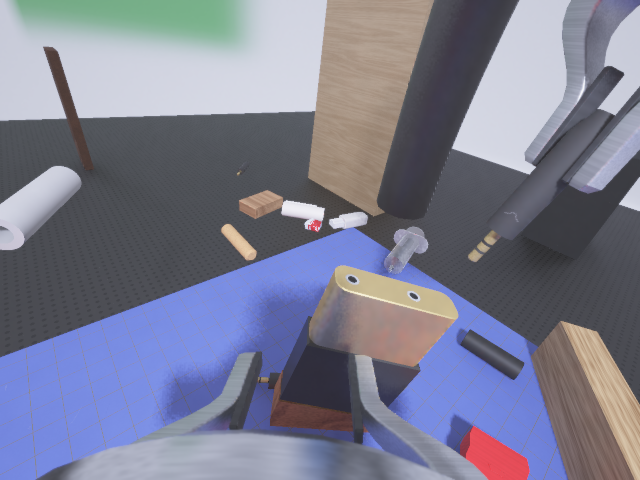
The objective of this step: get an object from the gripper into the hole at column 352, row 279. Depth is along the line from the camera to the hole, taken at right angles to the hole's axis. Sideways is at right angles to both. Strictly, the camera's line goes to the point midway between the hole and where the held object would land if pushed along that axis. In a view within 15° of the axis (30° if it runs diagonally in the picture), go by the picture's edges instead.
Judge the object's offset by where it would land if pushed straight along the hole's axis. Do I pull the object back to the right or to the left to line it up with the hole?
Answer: left

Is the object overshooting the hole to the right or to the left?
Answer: right

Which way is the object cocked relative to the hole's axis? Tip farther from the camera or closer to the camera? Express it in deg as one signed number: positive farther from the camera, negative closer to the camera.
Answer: 1

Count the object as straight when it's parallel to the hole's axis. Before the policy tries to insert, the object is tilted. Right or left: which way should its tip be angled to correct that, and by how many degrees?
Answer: Right, 5 degrees

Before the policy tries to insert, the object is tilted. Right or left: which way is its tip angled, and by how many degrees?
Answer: Left, 5 degrees

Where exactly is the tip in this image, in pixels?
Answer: (471, 259)

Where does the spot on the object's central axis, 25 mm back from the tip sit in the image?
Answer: (525, 203)

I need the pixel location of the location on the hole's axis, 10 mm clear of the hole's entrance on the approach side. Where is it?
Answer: (362, 261)

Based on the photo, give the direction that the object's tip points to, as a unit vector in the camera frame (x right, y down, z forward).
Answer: [-0.38, 0.73, 0.56]

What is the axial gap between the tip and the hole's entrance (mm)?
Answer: 28.8

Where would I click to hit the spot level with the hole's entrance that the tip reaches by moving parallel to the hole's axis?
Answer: (429, 312)

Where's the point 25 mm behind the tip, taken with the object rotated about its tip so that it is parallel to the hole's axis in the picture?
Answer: (518, 199)
